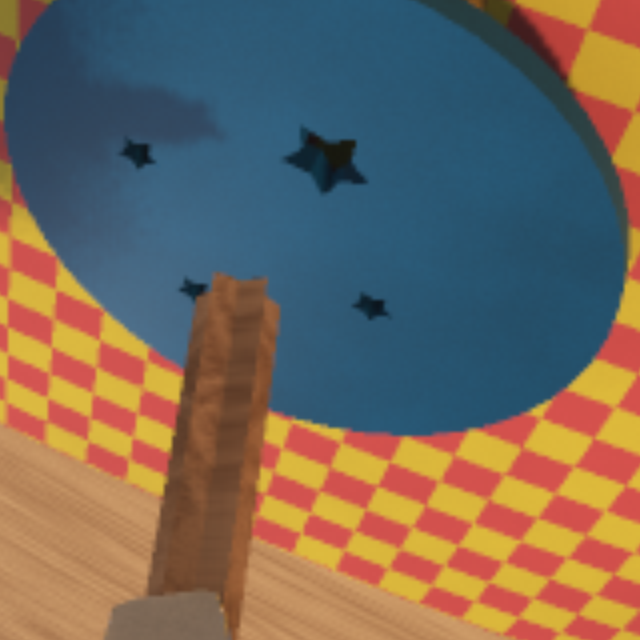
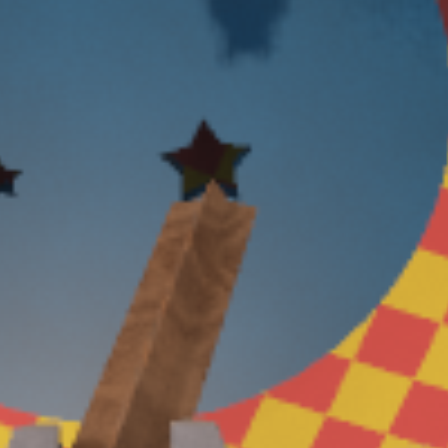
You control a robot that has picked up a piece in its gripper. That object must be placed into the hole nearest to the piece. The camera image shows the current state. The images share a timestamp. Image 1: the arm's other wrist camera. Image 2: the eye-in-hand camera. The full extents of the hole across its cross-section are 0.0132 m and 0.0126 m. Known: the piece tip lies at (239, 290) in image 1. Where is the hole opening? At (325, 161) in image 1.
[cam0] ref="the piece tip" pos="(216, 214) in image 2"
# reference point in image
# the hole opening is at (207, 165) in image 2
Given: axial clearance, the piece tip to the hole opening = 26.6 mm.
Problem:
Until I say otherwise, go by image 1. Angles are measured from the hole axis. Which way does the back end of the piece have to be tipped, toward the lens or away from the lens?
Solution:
Toward the lens
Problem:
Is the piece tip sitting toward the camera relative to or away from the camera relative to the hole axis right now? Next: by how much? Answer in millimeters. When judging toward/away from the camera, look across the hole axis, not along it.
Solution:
0 mm
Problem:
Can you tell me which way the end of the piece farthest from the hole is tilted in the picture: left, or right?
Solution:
Right
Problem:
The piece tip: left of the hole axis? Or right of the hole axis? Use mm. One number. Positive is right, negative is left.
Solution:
-2
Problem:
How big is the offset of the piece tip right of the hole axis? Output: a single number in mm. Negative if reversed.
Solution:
-2
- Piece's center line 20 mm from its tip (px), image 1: (219, 432)
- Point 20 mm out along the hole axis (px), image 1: (274, 263)
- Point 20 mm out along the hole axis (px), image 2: (204, 211)
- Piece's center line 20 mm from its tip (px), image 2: (183, 308)
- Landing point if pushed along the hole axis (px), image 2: (217, 153)
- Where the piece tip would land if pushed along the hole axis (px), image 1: (312, 152)
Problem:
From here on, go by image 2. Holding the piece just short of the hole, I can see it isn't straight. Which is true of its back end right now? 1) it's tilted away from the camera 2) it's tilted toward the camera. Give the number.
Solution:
1
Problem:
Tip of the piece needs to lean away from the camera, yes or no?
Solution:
Yes
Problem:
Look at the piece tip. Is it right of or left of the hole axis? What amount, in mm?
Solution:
1 mm right
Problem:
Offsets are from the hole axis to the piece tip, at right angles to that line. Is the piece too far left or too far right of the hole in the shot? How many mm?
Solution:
Right, 1 mm
